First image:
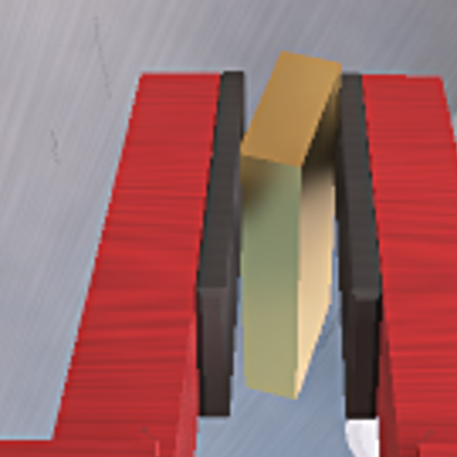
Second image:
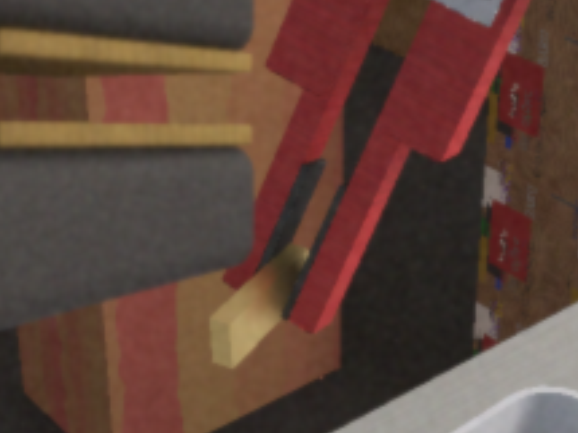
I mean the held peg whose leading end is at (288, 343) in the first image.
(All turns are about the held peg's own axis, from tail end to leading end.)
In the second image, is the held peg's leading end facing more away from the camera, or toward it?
Toward
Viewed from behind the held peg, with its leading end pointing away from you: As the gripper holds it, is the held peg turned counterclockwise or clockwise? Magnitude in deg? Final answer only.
Clockwise, 16°
